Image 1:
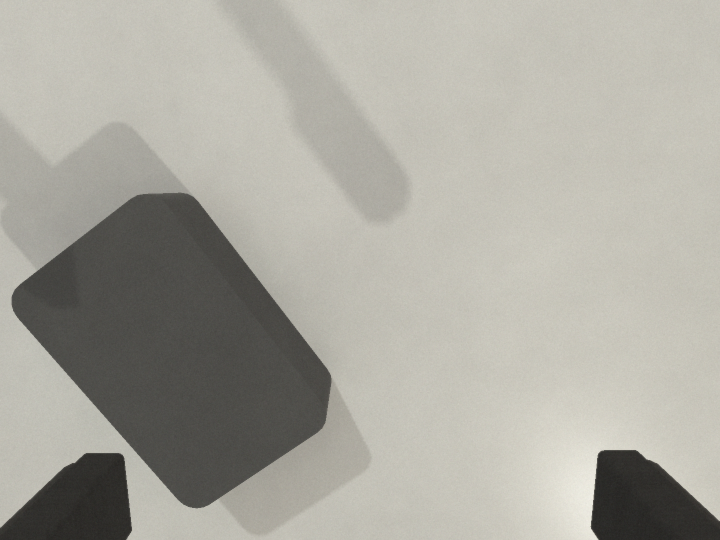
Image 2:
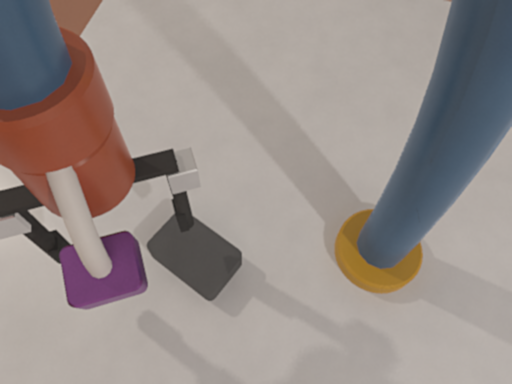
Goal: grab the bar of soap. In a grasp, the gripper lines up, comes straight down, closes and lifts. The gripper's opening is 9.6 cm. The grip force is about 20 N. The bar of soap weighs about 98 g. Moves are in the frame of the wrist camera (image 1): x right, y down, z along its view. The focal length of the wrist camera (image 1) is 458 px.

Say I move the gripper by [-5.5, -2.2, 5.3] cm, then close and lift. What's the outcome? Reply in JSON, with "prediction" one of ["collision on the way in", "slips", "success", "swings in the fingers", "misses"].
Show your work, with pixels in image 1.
Open fingertips: [41, 344] and [339, 343]
Their height above the table: 1.3 cm
Way in: clear.
The fingers overlap it by 1.3 cm from their tips.
Width at the pads: 7.3 cm
Once gripped, the pads press on it about 20° from head-on.
Weight: about 98 g
Center of mass: [188, 346], 0.1 cm horizontally from the middle of where it's gripped
The pads can hold that.
Answer: {"prediction": "success"}

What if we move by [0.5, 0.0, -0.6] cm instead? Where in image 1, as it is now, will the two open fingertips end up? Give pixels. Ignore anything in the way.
[140, 507] and [633, 504]

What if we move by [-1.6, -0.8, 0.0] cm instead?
[53, 454] and [517, 452]

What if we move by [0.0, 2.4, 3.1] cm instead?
[185, 524] and [536, 522]

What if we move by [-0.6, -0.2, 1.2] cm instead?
[130, 459] and [543, 457]

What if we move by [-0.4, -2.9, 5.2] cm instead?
[197, 322] and [497, 320]

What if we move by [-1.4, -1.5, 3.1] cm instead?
[133, 383] and [484, 381]

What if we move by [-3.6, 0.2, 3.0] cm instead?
[52, 447] and [405, 445]
